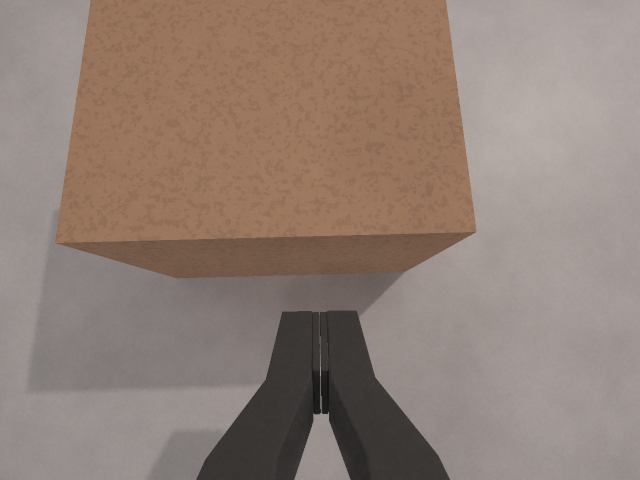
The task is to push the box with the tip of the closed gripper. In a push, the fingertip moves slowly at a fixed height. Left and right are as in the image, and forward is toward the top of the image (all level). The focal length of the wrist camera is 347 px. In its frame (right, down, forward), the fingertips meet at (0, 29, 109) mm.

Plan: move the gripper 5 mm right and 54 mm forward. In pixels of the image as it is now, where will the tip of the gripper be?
(334, 173)

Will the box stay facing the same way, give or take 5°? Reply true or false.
false

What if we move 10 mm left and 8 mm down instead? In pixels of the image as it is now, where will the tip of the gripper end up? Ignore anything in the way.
(289, 332)

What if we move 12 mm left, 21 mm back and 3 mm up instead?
(280, 409)

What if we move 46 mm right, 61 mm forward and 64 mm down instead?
(405, 210)

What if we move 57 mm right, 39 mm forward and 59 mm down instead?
(432, 249)

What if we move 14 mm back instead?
(319, 381)

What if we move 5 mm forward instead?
(319, 316)

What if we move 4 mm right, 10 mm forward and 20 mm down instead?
(330, 304)

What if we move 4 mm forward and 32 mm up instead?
(319, 322)
